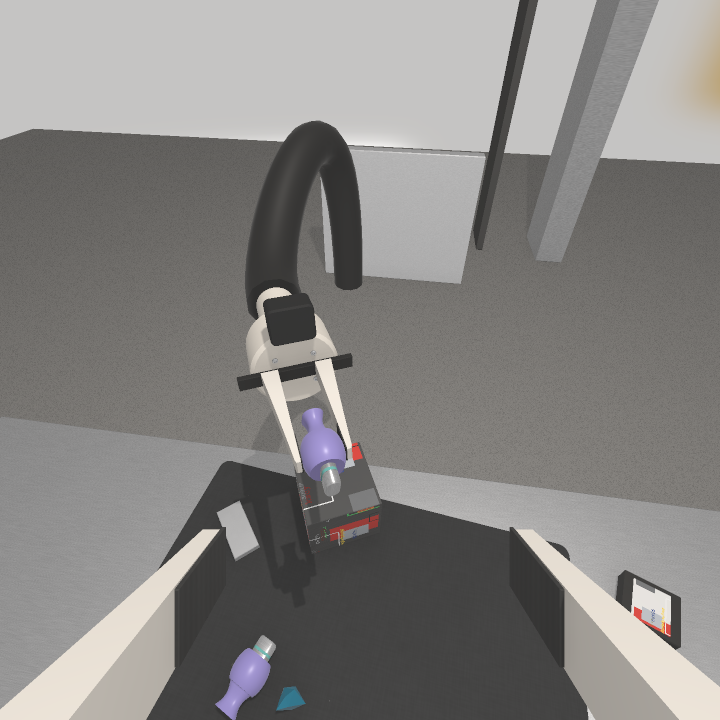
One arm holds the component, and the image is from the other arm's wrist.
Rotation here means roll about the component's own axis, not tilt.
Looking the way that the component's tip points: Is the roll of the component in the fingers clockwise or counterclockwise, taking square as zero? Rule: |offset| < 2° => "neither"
Counterclockwise
